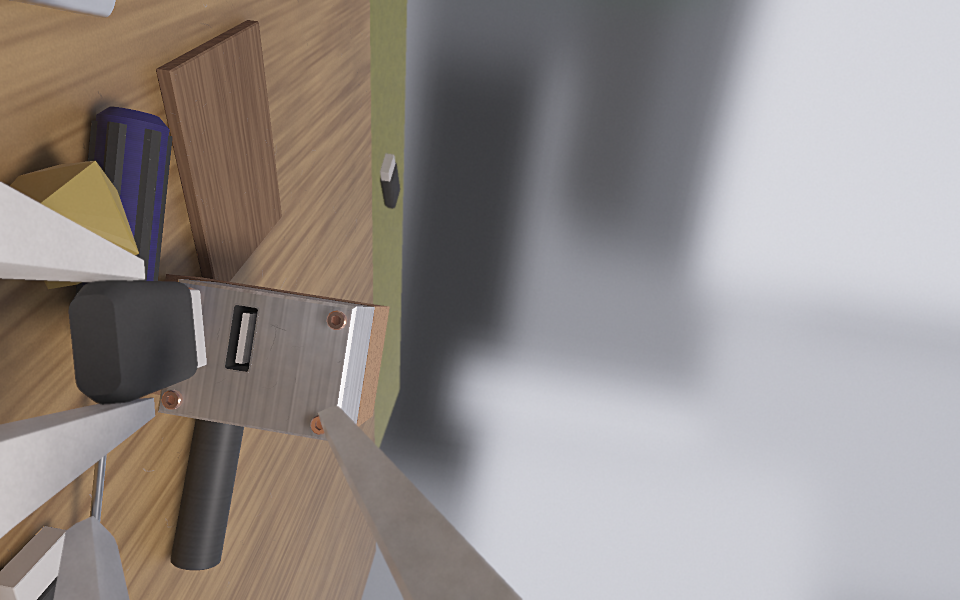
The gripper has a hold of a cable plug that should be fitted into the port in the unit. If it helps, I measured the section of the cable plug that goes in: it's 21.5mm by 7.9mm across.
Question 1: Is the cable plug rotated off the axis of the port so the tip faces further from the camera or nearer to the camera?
Further
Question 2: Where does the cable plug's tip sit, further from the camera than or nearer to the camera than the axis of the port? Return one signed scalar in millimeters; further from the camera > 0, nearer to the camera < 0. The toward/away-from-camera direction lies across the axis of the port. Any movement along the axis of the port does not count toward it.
-1
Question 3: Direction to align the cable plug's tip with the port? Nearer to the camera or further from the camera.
Further
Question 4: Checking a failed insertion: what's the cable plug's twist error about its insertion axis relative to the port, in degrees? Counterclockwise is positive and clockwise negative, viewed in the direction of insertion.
13.5°
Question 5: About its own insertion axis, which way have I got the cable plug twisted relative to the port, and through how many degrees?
Counterclockwise, through 13.5 degrees.
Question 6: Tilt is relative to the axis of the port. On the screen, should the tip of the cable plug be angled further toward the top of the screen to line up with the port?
No
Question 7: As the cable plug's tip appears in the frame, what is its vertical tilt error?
Tip tilted up
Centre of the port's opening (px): (241, 338)
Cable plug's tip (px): (189, 328)
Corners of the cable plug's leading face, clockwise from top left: (171, 291), (200, 289), (207, 364), (178, 367)
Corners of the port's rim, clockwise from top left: (234, 304), (258, 308), (248, 372), (224, 368)
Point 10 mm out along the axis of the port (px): (227, 339)
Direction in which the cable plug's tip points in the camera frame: [-0.10, -0.02, 0.99]
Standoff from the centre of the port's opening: 35 mm
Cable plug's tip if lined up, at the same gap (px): (187, 344)
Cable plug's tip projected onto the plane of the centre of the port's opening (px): (243, 325)
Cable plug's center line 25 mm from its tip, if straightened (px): (135, 331)
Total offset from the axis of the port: 4 mm
